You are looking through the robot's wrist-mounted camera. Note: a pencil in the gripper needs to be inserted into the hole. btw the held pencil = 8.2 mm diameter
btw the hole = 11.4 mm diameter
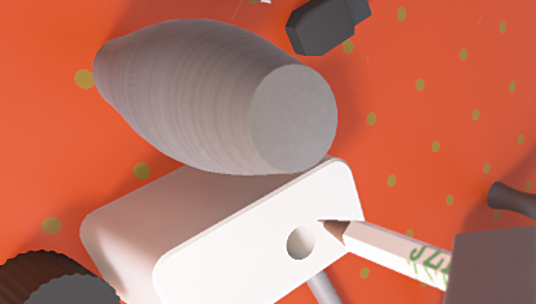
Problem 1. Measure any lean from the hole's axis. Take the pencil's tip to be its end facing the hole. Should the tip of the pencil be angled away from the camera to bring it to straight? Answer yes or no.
no
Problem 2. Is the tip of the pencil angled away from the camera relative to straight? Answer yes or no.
yes
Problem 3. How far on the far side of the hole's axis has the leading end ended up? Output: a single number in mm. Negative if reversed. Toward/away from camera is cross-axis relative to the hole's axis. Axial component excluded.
-30.8
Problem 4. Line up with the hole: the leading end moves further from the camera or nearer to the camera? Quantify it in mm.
30.8 mm further
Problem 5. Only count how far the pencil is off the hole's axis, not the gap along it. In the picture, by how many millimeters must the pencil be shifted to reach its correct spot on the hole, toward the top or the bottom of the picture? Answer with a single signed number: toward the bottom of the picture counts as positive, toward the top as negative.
+7.5 mm
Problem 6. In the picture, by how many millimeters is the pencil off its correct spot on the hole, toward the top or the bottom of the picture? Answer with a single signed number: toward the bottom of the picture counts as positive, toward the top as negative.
-7.5 mm
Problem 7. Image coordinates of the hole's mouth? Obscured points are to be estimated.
(301, 242)
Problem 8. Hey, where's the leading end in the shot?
(318, 221)
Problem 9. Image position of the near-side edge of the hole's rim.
(287, 237)
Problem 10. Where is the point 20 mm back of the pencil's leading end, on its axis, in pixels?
(368, 240)
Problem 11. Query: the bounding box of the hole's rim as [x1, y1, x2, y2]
[286, 225, 315, 260]
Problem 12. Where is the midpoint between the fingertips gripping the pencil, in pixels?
(504, 278)
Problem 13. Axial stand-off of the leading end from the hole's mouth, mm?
38.7 mm
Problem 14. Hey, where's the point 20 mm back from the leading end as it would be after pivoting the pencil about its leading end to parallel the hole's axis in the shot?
(373, 242)
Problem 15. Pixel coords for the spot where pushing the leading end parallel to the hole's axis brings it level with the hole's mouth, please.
(230, 186)
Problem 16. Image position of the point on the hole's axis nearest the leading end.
(384, 279)
